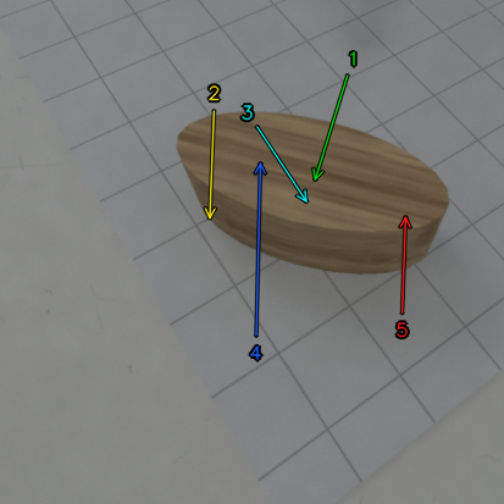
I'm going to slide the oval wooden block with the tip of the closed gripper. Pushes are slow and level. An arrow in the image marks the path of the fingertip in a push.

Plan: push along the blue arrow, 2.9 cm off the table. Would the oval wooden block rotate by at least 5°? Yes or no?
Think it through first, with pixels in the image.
The push goes from (256, 336) to (260, 163).
In the image, it goes mostly up.
The center of mass is at (312, 195). Projected to the push's height, it's at (311, 179).
The push's line passes left of the center of mass.
Pushing up, left of the center of mass, turns it clockwise.
Answer: Yes
